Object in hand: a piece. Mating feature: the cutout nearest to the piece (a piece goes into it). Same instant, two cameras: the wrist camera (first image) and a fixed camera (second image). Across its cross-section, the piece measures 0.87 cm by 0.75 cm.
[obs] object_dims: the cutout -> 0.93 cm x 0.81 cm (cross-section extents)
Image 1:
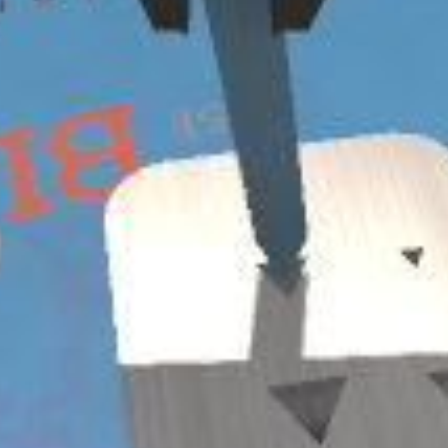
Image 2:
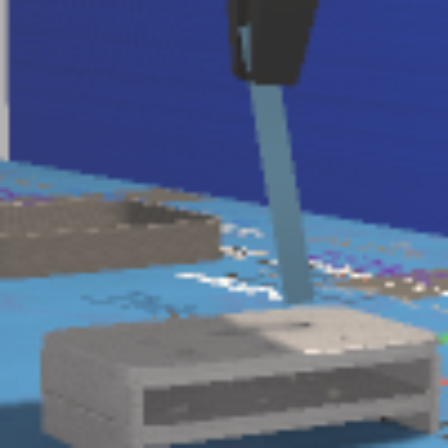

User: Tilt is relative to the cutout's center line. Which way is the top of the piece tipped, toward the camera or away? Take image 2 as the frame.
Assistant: away
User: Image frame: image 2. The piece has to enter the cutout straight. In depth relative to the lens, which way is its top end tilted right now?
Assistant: Away from the lens
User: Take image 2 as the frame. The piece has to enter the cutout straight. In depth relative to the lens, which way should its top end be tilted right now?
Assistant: Toward the lens
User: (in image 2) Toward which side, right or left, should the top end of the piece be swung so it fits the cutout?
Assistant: right
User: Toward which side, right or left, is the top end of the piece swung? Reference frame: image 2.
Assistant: left
